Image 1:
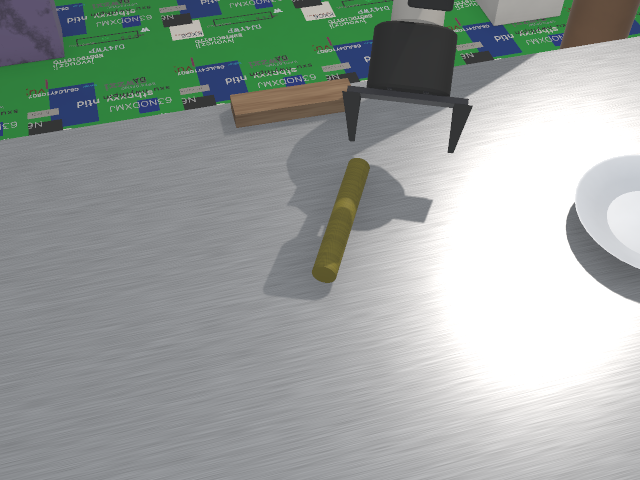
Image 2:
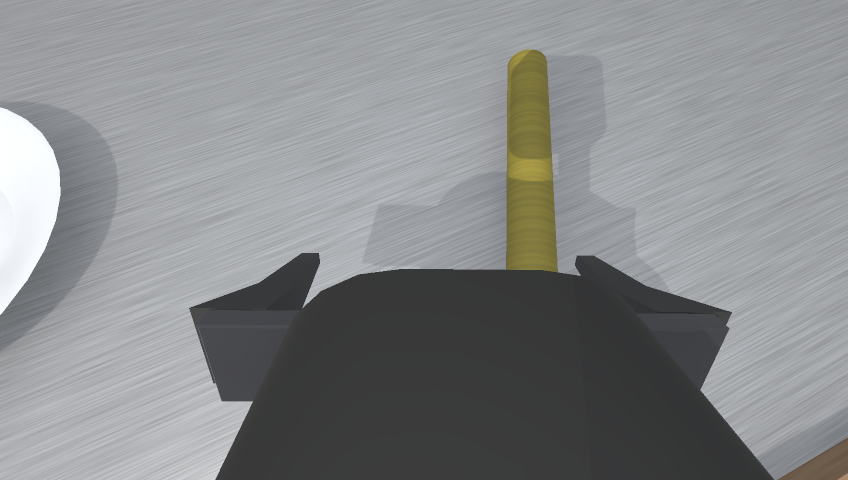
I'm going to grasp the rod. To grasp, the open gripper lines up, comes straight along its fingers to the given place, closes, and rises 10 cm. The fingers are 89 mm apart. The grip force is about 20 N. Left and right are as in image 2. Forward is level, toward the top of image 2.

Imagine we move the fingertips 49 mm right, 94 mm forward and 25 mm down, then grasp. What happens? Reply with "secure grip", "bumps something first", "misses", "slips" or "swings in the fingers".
misses
